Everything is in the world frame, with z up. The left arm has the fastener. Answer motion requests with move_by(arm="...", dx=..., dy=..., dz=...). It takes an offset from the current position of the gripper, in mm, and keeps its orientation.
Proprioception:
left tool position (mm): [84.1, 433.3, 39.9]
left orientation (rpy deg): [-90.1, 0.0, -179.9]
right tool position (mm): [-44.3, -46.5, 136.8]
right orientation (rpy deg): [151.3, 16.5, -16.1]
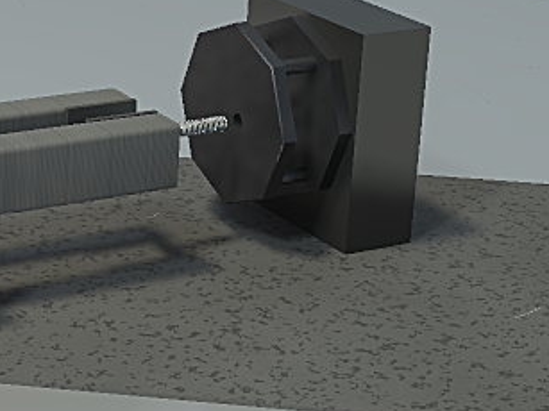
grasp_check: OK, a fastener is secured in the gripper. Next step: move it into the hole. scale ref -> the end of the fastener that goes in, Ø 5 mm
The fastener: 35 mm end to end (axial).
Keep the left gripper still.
move_by(arm="left", dx=0.0, dy=0.0, dz=0.0)
